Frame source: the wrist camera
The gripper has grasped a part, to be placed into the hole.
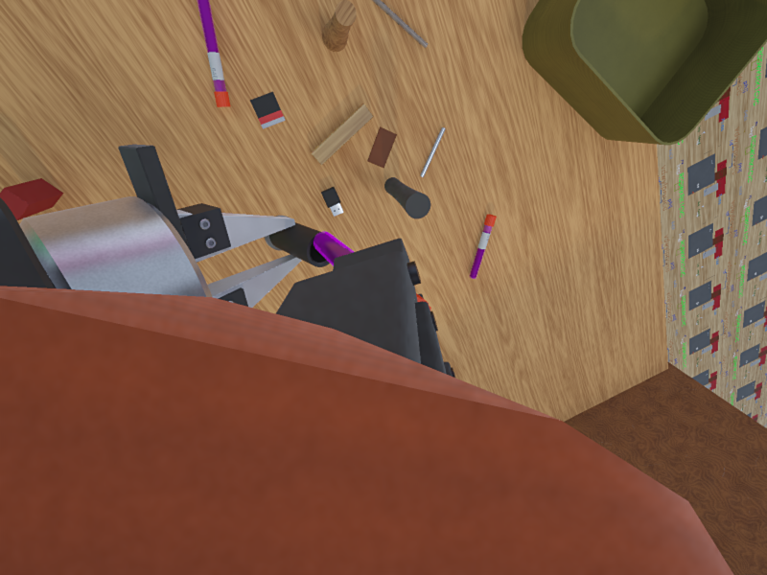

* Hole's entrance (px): (322, 250)
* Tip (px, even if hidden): (323, 241)
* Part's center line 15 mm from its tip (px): (332, 249)
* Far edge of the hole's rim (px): (331, 254)
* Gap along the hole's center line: 1 mm
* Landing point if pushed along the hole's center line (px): (321, 240)

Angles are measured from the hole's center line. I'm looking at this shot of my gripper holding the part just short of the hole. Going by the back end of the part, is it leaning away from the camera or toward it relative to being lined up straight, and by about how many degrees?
Toward the camera, 15°

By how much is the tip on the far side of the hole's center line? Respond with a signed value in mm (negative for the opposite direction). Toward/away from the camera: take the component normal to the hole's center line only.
-2

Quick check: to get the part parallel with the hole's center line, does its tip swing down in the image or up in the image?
Down

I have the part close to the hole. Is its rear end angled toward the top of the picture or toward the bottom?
Bottom
